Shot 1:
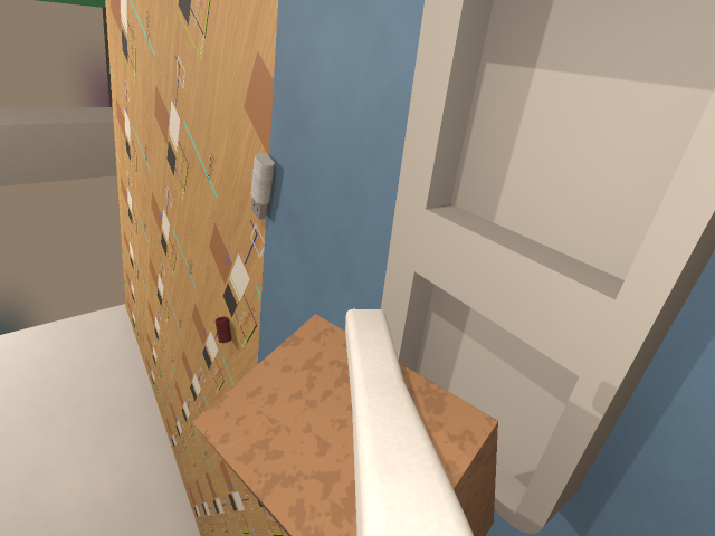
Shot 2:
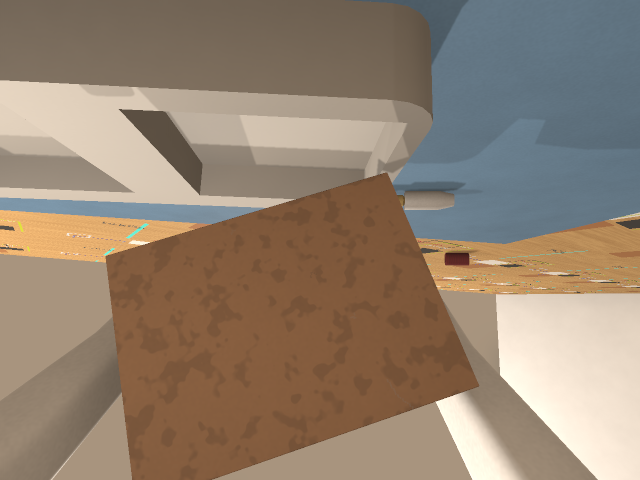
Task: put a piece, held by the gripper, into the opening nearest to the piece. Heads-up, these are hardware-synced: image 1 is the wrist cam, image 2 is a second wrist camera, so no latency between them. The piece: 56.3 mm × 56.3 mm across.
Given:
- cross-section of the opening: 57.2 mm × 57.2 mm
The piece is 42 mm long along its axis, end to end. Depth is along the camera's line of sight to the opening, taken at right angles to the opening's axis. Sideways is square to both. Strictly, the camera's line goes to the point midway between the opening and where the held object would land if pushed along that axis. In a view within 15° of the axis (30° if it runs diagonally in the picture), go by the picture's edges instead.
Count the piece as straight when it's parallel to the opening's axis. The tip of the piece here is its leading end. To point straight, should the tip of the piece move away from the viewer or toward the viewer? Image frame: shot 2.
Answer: toward
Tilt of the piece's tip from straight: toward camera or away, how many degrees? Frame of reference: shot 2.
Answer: Away, 13°
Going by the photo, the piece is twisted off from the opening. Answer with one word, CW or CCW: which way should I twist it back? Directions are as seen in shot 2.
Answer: CW
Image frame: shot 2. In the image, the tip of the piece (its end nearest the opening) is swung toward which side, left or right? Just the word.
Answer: left
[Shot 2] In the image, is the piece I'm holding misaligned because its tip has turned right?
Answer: No
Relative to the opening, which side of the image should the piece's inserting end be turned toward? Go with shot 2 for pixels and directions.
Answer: Right
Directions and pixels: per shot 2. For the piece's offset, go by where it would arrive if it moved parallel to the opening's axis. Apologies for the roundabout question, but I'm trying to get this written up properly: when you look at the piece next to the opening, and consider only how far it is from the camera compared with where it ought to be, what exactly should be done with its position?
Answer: Move it closer to the camera
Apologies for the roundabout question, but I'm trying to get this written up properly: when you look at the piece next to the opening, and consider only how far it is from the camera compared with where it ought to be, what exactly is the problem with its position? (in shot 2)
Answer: It's too far from the camera
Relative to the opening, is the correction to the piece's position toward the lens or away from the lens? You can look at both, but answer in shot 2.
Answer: Toward the lens
